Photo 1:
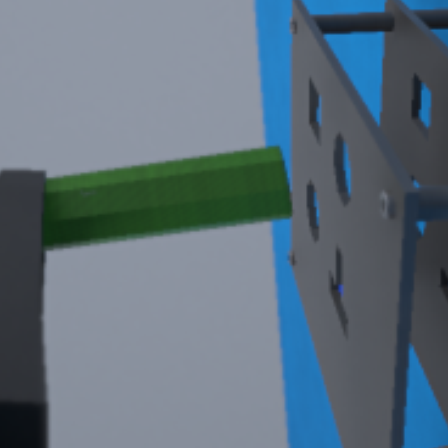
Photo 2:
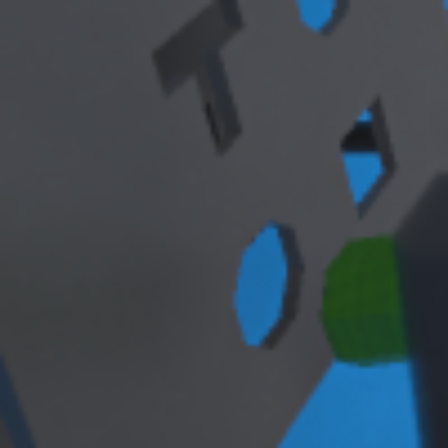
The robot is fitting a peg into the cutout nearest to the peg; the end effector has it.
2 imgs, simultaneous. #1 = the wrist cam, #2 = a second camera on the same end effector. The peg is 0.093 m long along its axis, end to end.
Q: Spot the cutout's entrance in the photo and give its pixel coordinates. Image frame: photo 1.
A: [341, 169]

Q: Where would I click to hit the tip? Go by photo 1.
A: [285, 181]

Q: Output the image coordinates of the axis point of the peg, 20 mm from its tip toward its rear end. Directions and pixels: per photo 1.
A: [180, 196]

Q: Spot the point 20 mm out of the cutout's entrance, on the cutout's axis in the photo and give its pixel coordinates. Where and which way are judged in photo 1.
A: [236, 173]

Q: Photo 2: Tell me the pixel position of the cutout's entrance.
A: [270, 284]

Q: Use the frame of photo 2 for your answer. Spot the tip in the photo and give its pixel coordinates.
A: [354, 303]

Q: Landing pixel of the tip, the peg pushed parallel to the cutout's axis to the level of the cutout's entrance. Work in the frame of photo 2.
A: [254, 306]

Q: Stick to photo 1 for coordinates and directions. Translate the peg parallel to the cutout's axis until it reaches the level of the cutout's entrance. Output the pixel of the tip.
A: [346, 179]

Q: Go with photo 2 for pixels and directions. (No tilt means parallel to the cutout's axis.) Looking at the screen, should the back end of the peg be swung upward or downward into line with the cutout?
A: downward

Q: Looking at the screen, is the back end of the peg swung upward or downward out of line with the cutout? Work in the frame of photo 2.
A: upward

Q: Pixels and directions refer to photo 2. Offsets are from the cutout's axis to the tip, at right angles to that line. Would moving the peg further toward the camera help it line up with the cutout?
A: No

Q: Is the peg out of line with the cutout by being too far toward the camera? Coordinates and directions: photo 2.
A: Yes

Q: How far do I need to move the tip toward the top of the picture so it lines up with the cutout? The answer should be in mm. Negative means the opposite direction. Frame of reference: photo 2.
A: 2.3

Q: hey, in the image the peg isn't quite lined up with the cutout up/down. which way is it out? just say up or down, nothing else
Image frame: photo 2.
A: down

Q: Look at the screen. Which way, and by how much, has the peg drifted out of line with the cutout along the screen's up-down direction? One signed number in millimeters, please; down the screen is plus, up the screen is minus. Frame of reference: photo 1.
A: +1.8 mm

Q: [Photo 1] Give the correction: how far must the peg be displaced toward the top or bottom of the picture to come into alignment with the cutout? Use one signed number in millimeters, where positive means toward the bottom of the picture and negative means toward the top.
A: -1.8 mm

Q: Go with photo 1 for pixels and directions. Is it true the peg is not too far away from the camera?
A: Yes

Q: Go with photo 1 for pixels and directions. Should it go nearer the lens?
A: No

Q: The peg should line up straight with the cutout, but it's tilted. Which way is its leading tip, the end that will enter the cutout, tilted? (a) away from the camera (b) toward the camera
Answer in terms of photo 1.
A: b

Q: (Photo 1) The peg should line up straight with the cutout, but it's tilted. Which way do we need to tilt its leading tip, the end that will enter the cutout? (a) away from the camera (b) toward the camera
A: a
